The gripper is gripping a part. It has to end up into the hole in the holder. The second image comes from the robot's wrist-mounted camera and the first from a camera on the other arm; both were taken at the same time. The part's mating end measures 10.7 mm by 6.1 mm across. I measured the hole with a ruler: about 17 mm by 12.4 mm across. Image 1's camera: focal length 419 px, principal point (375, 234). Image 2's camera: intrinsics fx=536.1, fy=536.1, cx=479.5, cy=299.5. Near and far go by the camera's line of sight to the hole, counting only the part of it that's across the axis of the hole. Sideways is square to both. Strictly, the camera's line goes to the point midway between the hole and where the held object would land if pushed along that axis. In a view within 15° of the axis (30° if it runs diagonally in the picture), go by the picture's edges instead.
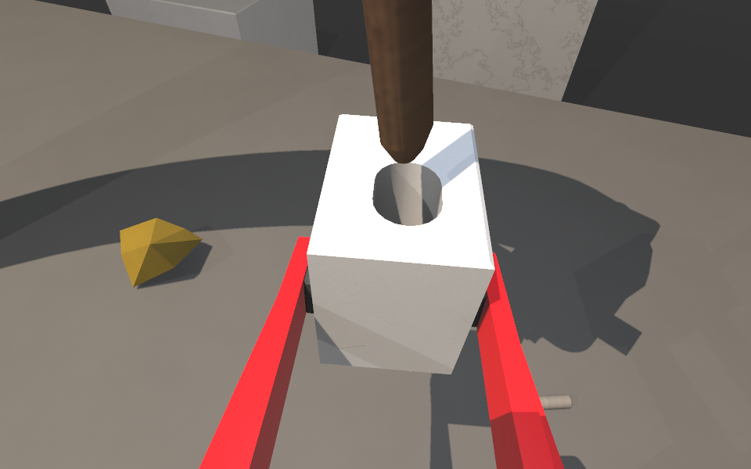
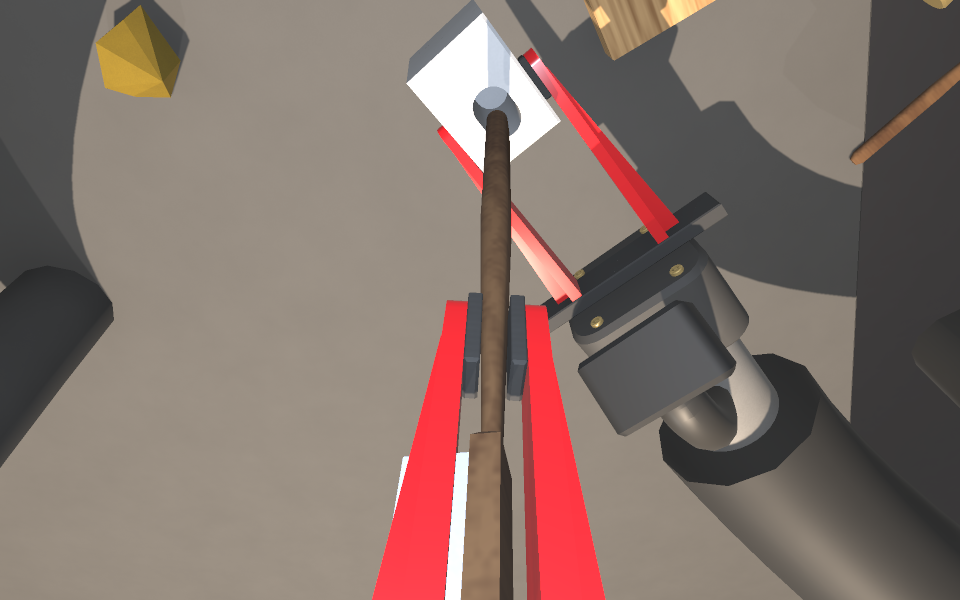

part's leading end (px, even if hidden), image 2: (498, 122)
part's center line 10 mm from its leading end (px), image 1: (404, 96)

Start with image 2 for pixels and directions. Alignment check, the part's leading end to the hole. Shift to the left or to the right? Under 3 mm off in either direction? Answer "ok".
ok

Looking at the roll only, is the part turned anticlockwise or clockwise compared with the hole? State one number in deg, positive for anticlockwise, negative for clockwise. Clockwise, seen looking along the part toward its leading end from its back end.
-29

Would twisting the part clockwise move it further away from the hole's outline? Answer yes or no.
Yes
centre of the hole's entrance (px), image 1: (407, 191)
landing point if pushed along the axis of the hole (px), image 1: (403, 191)
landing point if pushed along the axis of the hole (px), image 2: (495, 114)
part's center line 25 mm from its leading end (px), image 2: (497, 159)
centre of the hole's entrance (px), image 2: (497, 113)
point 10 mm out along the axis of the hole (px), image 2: (500, 122)

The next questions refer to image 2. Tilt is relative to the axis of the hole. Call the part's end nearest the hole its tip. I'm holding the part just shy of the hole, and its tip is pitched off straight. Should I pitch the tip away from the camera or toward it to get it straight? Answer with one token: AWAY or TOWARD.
AWAY

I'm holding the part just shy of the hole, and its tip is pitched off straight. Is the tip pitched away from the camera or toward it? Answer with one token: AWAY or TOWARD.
TOWARD
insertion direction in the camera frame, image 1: [-0.04, 0.67, 0.74]
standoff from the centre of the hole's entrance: 9 mm

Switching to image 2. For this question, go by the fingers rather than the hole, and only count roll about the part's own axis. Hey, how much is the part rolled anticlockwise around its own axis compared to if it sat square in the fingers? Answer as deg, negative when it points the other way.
13

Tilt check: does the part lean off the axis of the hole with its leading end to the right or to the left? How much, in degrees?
8° right

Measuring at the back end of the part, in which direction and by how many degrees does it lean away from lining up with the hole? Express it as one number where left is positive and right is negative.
+8°
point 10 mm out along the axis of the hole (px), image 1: (413, 145)
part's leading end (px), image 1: (408, 152)

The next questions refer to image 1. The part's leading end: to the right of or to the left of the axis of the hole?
left

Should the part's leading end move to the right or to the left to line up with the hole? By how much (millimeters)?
1 mm right
